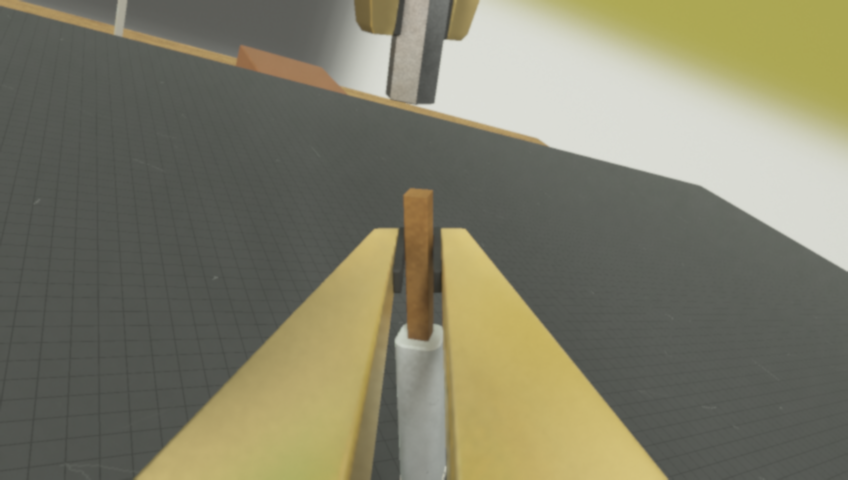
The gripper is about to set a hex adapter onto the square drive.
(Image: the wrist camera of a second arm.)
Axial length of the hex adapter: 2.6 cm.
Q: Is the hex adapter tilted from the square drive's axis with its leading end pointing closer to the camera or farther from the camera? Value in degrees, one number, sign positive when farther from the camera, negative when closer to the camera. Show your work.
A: If it were straight, the hex adapter would be seen about 81° from end-on
It's seen about 80° from end-on
Its rear end leans 81 - 80 = 1° closer to the camera, so its leading end points farther from the camera
Answer: 1
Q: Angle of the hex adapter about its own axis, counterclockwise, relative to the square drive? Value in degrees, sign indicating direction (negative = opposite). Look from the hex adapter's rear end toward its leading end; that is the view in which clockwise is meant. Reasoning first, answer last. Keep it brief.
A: Across its leading end, its midline runs from (387, 97) to (431, 101)
Matched to the square drive, that would run from (388, 95) to (431, 103)
So it's rolled about 30° counterclockwise
Answer: 30
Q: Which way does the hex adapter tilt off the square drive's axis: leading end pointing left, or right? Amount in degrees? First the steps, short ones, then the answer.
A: Leading end at (409, 99)
20 mm back along its center line: (420, 16)
If it were straight, that would be at (407, 15)
The difference has a component of 12.3 px right
At about 4.14 px/mm, that's 12.3 / 4.14 = 3.0 mm
Its rear end leans asin(3.0 / 20) = 9° that way, so its leading end points left
Answer: left, 9°
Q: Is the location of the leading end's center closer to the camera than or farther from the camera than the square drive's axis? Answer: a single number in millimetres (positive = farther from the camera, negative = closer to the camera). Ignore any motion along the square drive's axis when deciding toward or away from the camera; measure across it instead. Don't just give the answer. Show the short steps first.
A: Leading end at (409, 99), square drive at (418, 193)
Gap along the axis ≈ 22.2 mm
Pushed straight on, it lands at (411, 182)
Its miss has a component of 10.7 px farther from the camera
Scale that way ≈ 1.19 px/mm
Offset = 10.7 / 1.19 = 9.0 mm
Answer: 9.0
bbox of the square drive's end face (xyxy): [402, 188, 433, 198]
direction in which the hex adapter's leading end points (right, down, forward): [-0.14, 0.90, 0.40]
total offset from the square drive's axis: 9.2 mm
